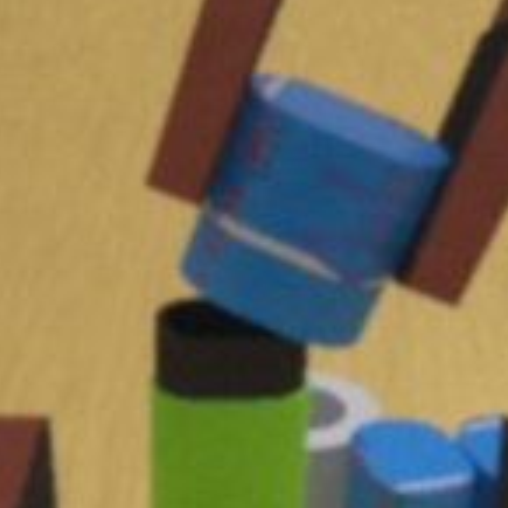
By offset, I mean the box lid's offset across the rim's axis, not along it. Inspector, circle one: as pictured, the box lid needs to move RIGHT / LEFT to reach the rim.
Left
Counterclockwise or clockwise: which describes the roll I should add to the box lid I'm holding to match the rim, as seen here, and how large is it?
Counterclockwise, 19°.
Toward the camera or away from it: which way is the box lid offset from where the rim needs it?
Toward
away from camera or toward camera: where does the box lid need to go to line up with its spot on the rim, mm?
away from camera, 9 mm
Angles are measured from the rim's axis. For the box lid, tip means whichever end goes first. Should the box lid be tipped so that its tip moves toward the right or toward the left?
Its tip should move toward the right.
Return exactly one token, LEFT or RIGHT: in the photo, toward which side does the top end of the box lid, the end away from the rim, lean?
RIGHT
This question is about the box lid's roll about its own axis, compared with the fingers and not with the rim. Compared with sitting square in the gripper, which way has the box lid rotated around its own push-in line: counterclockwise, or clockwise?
It has rotated clockwise, by 7 degrees.
